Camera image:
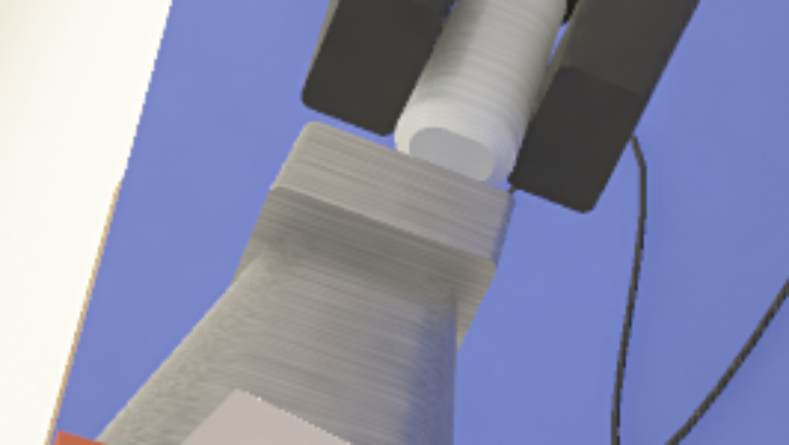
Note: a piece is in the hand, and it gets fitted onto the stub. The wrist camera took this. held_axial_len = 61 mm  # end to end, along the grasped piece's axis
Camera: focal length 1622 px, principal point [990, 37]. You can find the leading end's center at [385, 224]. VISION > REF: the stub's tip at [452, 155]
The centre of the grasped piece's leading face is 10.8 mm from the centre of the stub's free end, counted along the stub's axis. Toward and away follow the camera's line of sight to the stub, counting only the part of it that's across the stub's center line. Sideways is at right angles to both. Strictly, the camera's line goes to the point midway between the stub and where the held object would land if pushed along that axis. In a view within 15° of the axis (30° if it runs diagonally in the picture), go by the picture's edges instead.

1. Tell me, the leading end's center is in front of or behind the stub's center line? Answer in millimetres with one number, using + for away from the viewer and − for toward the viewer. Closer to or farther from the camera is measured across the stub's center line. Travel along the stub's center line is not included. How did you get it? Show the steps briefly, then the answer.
Leading end at [385, 224], stub at [452, 155]
Gap along the axis ≈ 10.8 mm
Pushed straight on, it lands at [414, 158]
Its miss has a component of 14.9 px away from the viewer
Scale that way ≈ 9.43 px/mm
Offset = 14.9 / 9.43 = 1.6 mm
So: 1.6

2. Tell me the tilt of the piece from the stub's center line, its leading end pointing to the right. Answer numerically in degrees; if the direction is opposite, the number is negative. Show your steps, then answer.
Leading end at [385, 224]
20 mm back along its center line: [324, 375]
If it were straight, that would be at [318, 374]
The difference has a component of 5.6 px to the right
At about 14.29 px/mm, that's 5.6 / 14.29 = 0.4 mm
Its back end leans asin(0.4 / 20) = 1° that way, so its leading end points to the left
So: -1

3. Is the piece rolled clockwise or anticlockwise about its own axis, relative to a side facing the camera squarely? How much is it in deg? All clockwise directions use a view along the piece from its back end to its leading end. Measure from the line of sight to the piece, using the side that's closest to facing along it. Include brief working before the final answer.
Across its leading end, its midline runs from [279, 186] to [487, 260]
Square to the camera, that would run from [277, 189] to [488, 257]
So it's rolled about 2° clockwise
So: 2 degrees clockwise

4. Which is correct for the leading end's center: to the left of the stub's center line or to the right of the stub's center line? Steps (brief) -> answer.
Leading end at [385, 224], stub at [452, 155]
Gap along the axis ≈ 10.8 mm
Pushed straight on, it lands at [414, 158]
Its miss has a component of 33.6 px to the left
Scale that way ≈ 11.54 px/mm
Offset = 33.6 / 11.54 = 2.9 mm
So: left

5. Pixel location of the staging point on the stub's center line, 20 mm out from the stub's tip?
[399, 285]

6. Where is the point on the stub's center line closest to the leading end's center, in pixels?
[425, 221]
